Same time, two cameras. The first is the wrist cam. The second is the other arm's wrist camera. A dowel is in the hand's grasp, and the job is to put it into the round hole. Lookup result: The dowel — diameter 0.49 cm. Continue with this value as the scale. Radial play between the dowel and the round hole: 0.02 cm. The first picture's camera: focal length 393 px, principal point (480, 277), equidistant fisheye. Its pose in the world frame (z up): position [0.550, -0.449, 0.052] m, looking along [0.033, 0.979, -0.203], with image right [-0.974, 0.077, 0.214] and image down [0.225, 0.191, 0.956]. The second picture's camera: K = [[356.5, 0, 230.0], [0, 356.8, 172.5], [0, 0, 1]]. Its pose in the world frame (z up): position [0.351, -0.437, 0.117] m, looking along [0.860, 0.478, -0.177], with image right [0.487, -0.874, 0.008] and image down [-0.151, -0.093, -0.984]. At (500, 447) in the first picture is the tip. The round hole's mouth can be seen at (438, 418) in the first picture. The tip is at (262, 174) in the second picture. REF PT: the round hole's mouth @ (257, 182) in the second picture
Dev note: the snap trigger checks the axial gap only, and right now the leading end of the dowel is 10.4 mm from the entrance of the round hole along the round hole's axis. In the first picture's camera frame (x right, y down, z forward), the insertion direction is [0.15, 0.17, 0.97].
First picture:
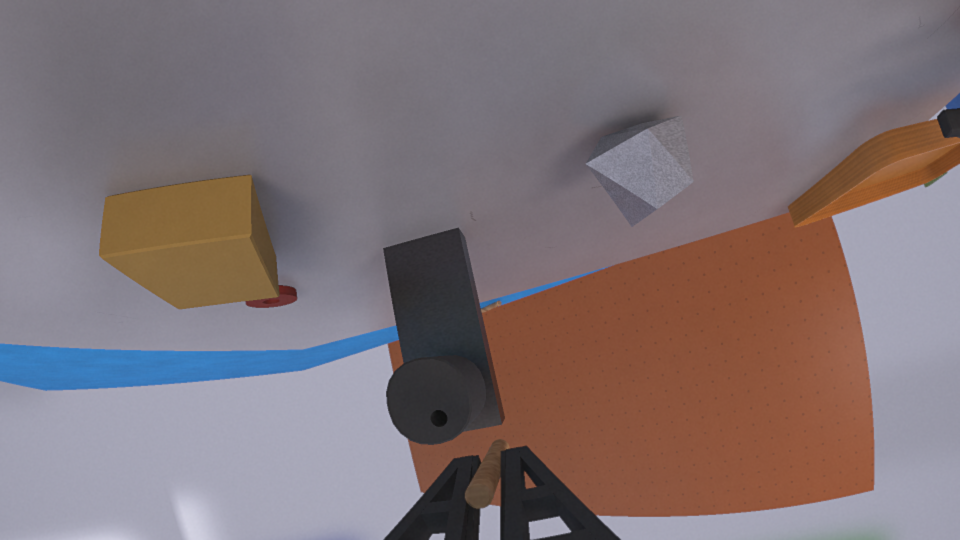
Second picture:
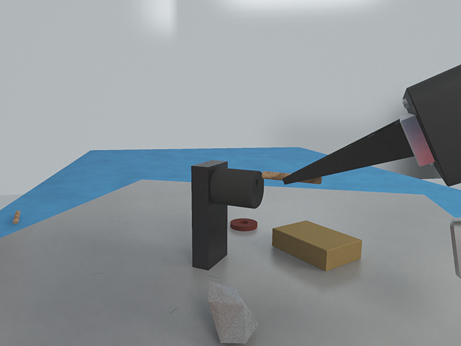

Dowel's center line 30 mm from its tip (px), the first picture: (484, 484)
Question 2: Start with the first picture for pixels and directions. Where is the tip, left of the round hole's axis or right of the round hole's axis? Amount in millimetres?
Right, 19.2 mm
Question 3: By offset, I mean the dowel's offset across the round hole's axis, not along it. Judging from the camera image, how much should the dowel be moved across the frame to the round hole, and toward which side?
19.2 mm toward the left
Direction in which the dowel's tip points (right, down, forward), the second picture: [-0.91, -0.09, 0.41]
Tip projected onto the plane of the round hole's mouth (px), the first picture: (503, 438)
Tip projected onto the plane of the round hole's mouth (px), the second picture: (247, 173)
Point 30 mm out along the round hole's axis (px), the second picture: (299, 187)
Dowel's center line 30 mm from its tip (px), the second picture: (309, 179)
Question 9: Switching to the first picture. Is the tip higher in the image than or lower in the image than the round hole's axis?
Lower
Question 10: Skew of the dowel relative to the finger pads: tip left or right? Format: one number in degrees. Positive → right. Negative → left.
0
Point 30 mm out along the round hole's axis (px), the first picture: (405, 440)
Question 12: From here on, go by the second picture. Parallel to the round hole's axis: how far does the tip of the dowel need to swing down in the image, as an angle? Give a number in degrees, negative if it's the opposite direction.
0
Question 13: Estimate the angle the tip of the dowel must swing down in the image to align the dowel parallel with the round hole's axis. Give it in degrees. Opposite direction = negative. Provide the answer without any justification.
0
